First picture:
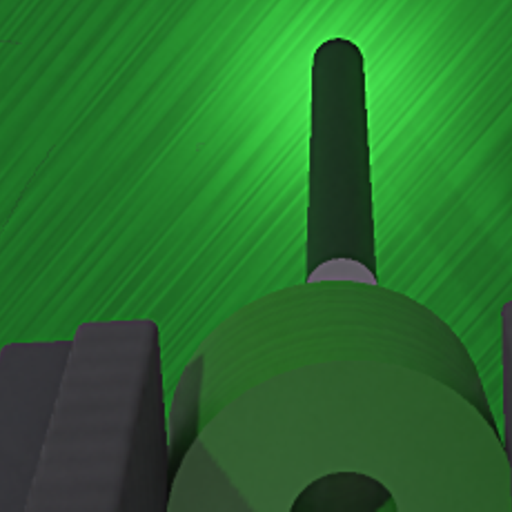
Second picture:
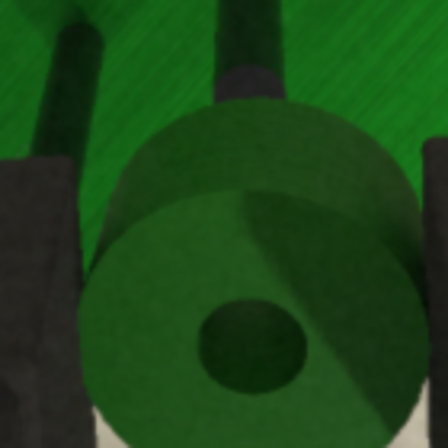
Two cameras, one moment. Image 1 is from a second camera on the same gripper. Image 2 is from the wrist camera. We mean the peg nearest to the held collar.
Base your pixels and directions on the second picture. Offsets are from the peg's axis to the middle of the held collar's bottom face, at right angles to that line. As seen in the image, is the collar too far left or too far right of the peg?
Too far right
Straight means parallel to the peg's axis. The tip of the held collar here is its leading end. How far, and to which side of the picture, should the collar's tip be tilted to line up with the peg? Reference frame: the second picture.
5° to the left
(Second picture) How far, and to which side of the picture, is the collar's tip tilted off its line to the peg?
5° to the right
